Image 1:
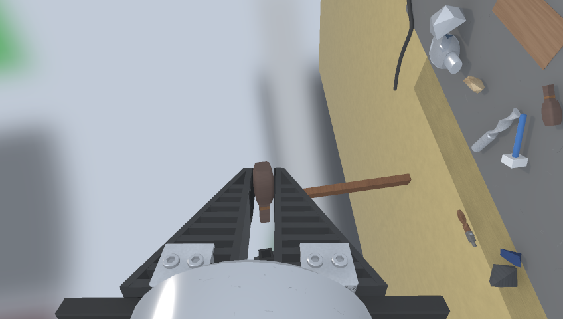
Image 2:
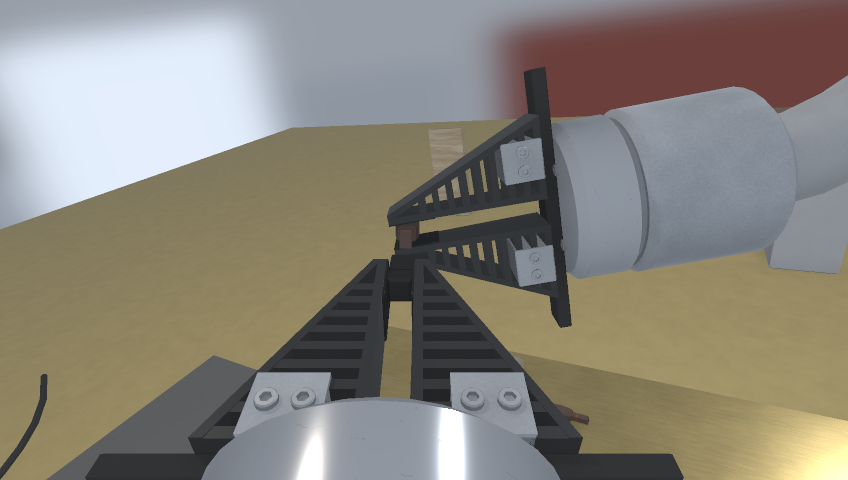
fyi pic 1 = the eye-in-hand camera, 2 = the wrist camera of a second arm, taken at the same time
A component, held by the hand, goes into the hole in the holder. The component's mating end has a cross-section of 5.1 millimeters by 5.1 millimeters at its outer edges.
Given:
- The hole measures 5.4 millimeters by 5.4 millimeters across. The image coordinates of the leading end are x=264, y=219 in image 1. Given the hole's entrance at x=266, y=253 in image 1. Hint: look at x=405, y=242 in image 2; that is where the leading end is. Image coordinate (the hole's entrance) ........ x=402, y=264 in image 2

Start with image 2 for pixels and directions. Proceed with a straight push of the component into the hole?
Yes. It's lined up and straight, so push it straight in.

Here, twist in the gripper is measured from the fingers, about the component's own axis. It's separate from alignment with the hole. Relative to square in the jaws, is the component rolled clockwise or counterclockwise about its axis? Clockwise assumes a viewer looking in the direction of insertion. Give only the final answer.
Counterclockwise
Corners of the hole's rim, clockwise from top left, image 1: x=260, y=250, x=269, y=249, x=271, y=256, x=262, y=257
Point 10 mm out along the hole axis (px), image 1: x=265, y=241
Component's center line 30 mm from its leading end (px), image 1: x=263, y=173
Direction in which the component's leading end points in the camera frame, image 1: [0.00, 0.84, 0.54]
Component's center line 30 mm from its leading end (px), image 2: x=407, y=224
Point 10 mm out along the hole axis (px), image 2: x=403, y=255
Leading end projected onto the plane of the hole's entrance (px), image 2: x=402, y=264
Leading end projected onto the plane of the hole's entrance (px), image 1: x=265, y=253

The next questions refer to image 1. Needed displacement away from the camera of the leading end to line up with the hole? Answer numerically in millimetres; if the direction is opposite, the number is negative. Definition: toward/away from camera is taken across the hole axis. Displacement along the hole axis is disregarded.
0
